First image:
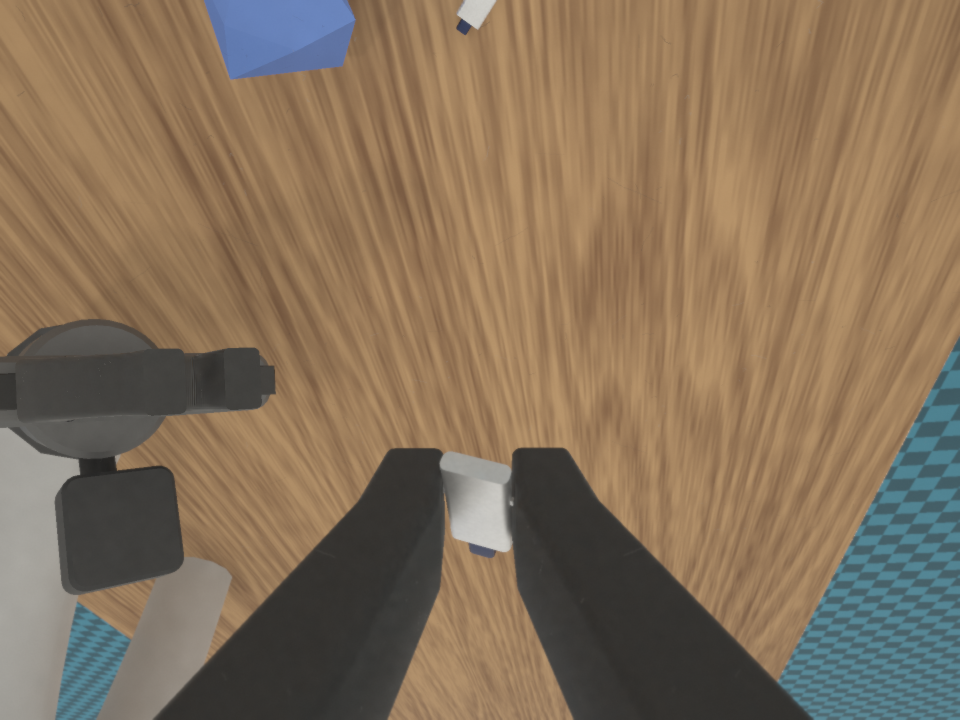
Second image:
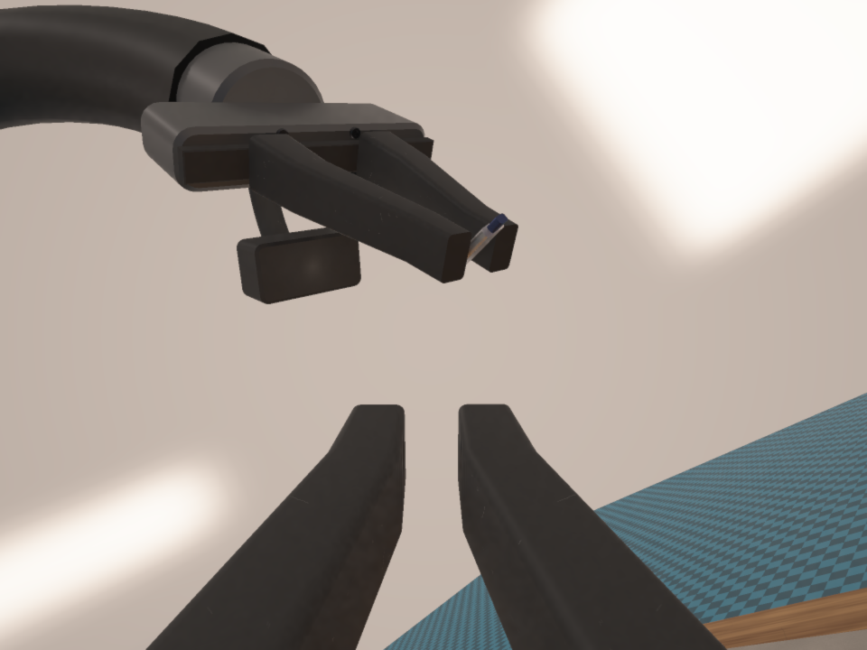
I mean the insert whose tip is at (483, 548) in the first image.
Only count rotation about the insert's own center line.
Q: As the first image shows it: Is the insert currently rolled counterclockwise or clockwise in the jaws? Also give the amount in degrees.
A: 18° clockwise
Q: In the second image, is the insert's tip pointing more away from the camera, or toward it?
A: Toward
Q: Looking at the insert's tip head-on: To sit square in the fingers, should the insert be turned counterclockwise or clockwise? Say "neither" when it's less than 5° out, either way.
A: Clockwise
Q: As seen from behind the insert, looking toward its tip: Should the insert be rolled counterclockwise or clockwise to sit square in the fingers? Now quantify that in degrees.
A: 18° counterclockwise
